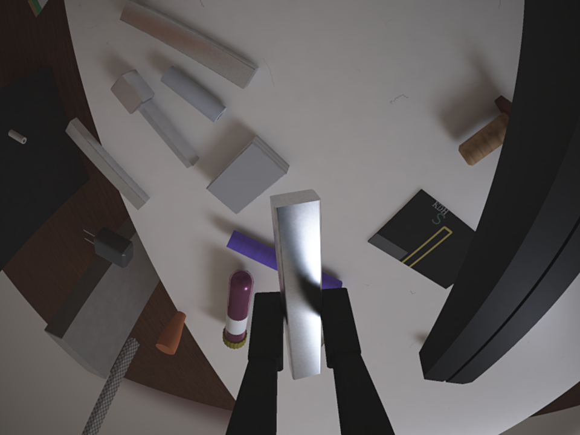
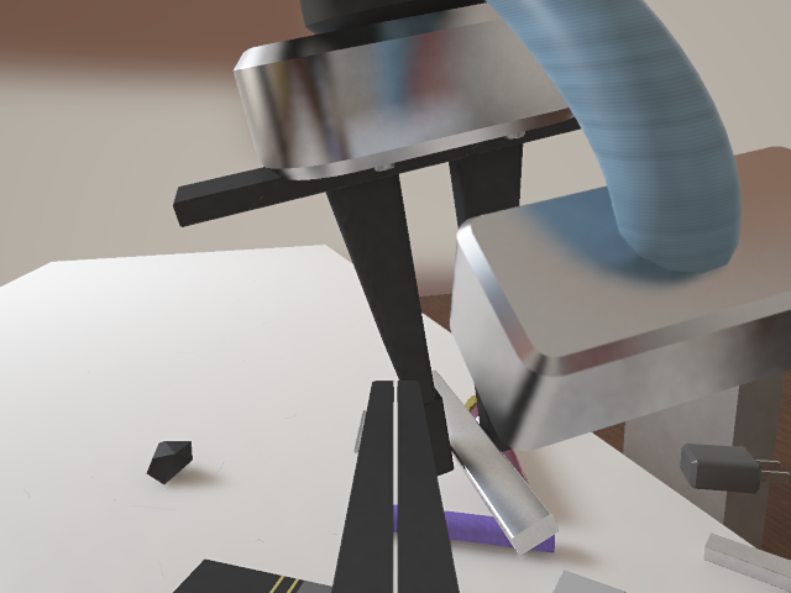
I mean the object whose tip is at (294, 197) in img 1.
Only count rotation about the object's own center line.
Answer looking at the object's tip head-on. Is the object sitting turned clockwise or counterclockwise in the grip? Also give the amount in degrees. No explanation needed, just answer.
13.2 degrees counterclockwise
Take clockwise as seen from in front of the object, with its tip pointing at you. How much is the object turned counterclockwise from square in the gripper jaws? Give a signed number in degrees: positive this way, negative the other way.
13.2
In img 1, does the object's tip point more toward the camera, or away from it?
toward
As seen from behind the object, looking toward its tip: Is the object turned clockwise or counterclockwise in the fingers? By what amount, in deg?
13.2 degrees clockwise
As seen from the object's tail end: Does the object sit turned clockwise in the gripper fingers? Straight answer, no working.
yes
